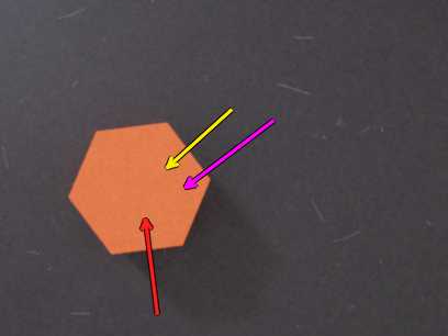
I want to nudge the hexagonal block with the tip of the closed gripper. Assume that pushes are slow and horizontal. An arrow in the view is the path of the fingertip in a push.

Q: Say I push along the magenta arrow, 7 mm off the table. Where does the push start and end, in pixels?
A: From (273, 120) to (185, 187)

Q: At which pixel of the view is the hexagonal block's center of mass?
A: (141, 189)

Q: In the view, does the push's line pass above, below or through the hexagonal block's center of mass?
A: Below it

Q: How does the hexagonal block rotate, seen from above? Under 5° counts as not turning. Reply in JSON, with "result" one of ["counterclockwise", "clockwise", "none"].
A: {"result": "clockwise"}
